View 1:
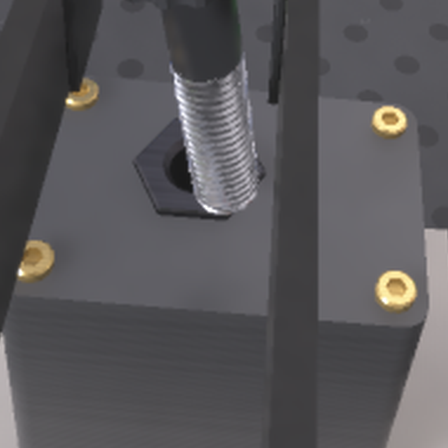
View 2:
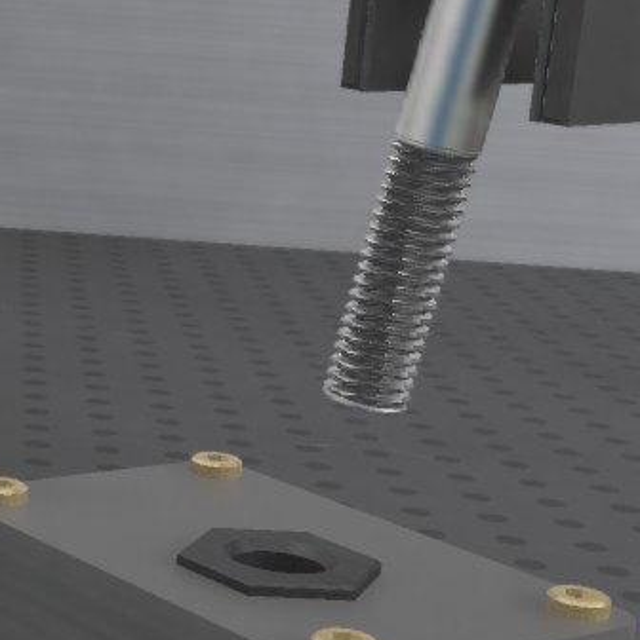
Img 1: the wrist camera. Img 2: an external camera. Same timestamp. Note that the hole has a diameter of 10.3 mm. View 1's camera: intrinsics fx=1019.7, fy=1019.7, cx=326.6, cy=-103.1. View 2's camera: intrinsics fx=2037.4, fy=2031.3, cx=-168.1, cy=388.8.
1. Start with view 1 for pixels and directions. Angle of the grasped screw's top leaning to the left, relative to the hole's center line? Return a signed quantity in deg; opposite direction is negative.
8
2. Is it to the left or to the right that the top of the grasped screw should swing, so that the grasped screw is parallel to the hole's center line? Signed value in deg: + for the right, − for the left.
8
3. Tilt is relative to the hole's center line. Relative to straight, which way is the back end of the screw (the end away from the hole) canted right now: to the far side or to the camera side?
Camera side
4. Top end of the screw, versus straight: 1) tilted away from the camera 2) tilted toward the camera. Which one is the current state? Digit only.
2
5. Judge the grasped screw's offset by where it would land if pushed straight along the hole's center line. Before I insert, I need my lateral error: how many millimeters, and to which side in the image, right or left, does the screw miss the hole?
4.6 mm, right
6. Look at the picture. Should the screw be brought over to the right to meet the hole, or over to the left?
left
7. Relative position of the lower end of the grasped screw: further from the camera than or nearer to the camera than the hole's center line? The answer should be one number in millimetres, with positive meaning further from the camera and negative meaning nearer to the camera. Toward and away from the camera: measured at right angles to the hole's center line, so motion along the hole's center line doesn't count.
-16.3
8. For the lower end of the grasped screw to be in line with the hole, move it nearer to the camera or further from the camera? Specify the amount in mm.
Further, 16.3 mm
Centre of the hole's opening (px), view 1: (199, 163)
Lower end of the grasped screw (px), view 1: (226, 187)
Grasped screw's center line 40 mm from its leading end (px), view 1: (199, 6)
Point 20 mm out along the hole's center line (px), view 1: (204, 84)
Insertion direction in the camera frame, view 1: [-0.11, 0.80, 0.59]
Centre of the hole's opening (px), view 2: (280, 555)
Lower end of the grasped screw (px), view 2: (363, 401)
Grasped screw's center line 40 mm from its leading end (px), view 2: (460, 63)
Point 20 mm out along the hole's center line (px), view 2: (300, 381)
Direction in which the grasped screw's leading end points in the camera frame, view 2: [-0.19, 0.93, 0.30]
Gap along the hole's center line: 15.2 mm
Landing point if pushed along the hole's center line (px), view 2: (348, 526)
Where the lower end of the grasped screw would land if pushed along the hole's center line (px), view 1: (221, 246)
